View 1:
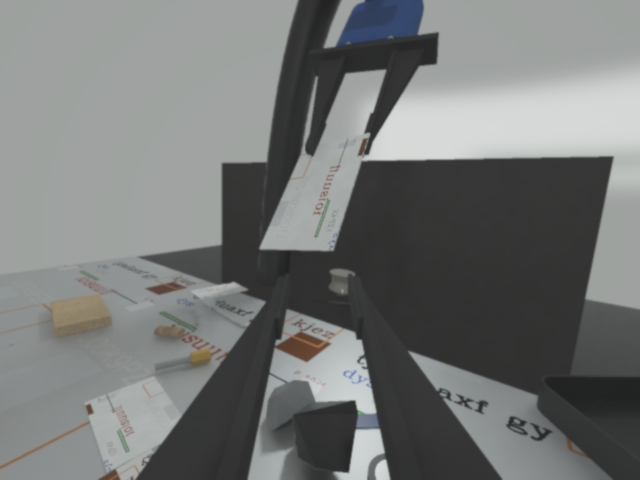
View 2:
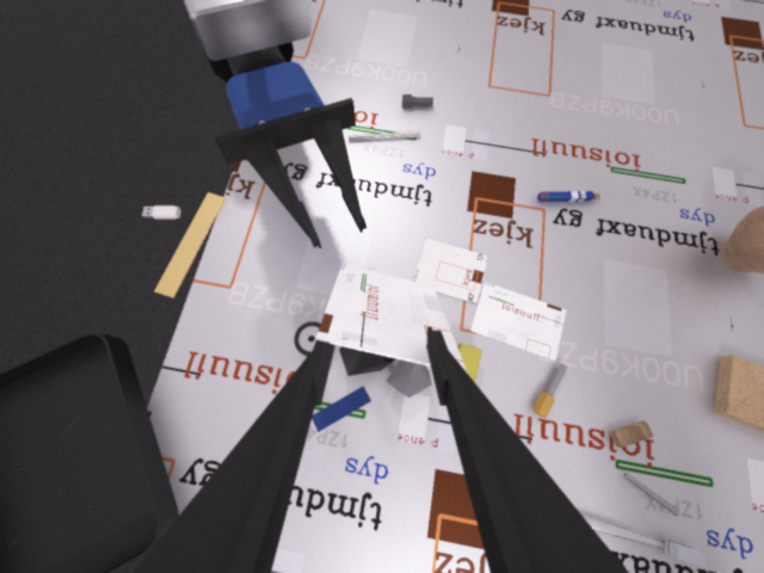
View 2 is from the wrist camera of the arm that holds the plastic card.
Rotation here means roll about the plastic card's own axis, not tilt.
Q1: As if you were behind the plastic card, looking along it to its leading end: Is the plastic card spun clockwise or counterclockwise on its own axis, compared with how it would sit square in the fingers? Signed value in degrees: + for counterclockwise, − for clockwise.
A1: -14.7
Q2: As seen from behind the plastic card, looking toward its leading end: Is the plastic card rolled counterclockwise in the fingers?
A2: No
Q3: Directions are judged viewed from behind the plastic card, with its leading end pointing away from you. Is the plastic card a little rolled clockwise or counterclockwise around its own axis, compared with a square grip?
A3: Clockwise
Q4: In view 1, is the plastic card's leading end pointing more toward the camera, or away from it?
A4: Toward
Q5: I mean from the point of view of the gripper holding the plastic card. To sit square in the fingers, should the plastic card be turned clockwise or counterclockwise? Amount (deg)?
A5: 14.7° counterclockwise
